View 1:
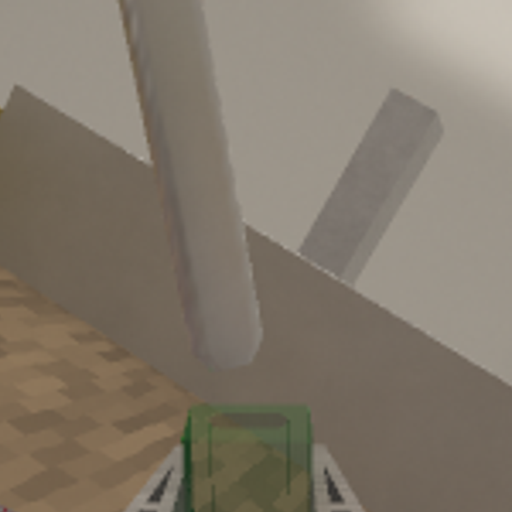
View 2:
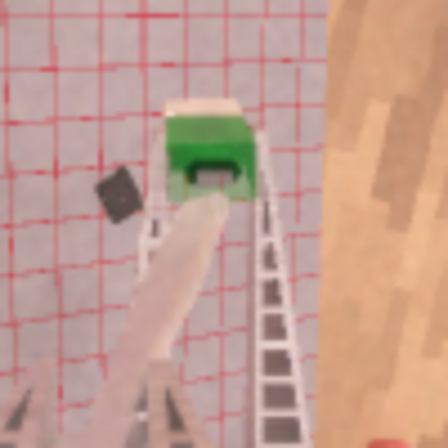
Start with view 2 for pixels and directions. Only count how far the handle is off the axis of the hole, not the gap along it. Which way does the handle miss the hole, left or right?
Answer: left
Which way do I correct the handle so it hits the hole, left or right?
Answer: right
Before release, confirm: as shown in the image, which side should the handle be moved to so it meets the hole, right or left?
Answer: Right
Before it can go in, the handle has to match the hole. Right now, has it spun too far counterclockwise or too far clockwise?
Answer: counterclockwise
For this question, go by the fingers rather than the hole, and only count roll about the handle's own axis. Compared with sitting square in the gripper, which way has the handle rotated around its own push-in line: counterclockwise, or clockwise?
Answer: It has rotated counterclockwise, by 21 degrees.
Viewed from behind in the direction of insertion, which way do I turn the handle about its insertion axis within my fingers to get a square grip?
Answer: Clockwise
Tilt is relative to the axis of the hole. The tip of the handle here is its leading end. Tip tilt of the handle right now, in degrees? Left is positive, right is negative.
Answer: -9°
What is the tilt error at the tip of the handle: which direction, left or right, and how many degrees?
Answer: Right, 9°
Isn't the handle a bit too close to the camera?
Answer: No
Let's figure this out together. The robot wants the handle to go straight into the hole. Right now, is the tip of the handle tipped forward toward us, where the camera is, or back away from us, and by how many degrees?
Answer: Back away from us, 4 degrees.
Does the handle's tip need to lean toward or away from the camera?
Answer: It needs to lean toward the camera.
